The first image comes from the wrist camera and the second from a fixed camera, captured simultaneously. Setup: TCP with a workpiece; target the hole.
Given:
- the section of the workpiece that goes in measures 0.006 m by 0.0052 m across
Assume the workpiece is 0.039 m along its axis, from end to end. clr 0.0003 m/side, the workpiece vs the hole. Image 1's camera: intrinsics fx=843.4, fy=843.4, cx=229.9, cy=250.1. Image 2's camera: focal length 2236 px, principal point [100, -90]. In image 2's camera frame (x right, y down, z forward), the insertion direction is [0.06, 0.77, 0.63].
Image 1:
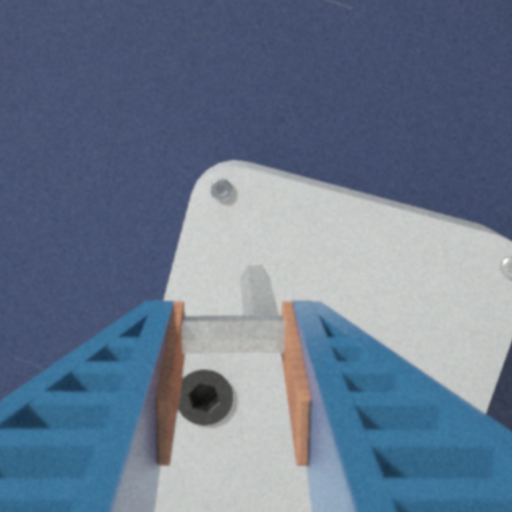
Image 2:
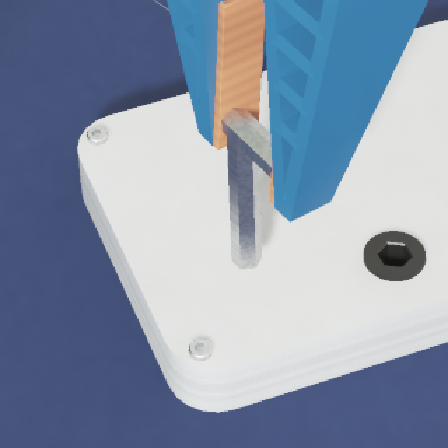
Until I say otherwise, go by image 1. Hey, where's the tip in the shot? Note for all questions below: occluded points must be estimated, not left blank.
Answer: [254, 277]
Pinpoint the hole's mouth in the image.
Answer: [204, 398]
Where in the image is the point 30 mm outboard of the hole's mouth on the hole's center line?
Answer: [201, 462]
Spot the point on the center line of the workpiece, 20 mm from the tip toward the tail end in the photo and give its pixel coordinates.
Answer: [259, 305]
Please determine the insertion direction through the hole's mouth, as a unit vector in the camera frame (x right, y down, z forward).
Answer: [-0.01, -0.21, 0.98]
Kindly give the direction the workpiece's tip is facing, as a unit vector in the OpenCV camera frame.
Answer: [-0.01, -0.21, 0.98]
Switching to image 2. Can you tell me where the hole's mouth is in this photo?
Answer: [394, 254]
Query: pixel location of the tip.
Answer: [246, 260]
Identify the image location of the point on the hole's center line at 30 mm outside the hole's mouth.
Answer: [397, 148]
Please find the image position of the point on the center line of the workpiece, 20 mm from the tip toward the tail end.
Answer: [244, 189]
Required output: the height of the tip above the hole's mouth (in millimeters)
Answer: 8 mm
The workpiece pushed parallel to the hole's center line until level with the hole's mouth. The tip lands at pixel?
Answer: [247, 288]
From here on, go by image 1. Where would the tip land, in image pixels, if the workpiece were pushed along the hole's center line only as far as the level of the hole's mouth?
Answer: [253, 267]
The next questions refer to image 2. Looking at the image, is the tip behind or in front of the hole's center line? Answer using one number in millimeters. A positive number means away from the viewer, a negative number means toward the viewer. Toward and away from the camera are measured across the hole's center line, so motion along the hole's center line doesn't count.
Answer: -10
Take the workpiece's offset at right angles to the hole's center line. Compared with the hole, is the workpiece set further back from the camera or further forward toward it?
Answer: Further forward
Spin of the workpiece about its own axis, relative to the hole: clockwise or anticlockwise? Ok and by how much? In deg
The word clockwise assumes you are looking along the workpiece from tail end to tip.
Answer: Anticlockwise, 15°
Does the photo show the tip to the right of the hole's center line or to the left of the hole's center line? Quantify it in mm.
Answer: Left, 29 mm
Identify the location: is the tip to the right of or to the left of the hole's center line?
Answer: Left
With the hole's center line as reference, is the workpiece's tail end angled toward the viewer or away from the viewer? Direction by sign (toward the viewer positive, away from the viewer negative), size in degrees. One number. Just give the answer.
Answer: 0
